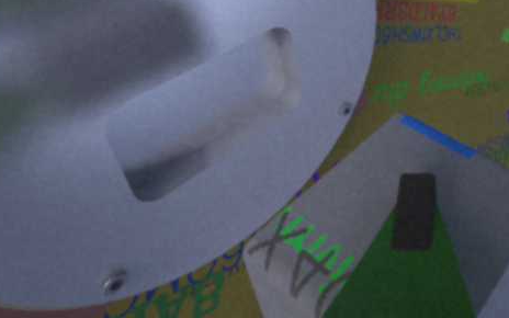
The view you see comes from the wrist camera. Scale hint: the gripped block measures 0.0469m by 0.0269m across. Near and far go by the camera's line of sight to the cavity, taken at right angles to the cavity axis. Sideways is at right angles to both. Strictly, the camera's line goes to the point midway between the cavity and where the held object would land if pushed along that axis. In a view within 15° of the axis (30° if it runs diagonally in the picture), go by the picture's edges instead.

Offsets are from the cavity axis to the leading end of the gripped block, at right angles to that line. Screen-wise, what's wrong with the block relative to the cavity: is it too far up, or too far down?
It's too far down on the screen.

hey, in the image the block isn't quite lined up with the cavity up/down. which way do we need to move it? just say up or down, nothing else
up
